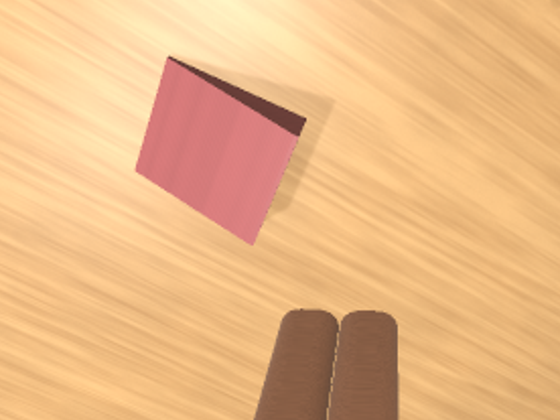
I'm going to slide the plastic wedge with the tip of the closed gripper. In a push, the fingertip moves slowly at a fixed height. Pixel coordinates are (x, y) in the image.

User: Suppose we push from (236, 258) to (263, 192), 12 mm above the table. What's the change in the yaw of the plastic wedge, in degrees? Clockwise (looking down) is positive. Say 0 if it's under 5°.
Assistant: -26

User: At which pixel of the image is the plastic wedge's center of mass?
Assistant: (232, 158)

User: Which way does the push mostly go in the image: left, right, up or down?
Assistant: up
